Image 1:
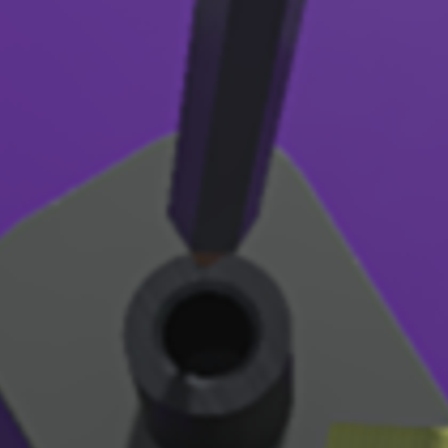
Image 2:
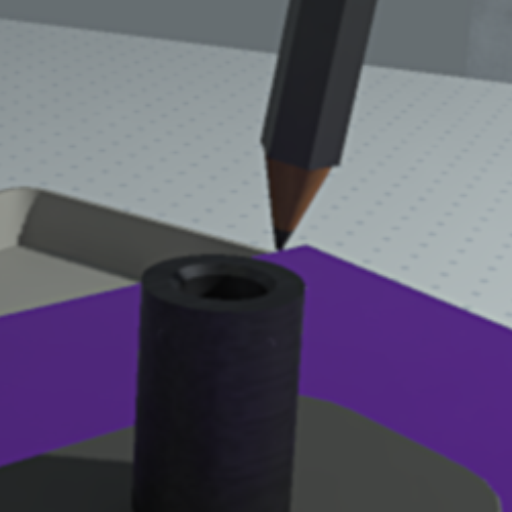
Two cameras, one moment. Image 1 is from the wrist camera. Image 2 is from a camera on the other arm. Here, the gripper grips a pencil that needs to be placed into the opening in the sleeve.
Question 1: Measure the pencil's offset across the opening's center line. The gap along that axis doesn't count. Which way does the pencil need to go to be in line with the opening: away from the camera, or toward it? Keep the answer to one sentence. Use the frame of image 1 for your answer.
It needs to go toward the camera.
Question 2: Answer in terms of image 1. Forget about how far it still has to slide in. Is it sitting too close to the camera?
No
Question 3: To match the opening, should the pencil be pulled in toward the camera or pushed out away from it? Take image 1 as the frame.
Pulled in
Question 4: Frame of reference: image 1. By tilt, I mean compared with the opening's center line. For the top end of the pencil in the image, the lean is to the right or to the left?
right
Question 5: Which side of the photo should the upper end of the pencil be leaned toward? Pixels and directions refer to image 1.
The left.
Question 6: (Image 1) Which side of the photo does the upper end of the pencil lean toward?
The right.
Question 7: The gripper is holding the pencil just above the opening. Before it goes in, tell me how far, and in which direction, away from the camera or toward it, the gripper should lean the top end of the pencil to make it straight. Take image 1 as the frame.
6 degrees, toward the camera
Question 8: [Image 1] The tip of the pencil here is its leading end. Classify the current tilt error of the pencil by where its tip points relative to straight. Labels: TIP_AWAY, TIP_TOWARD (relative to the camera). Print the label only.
TIP_TOWARD
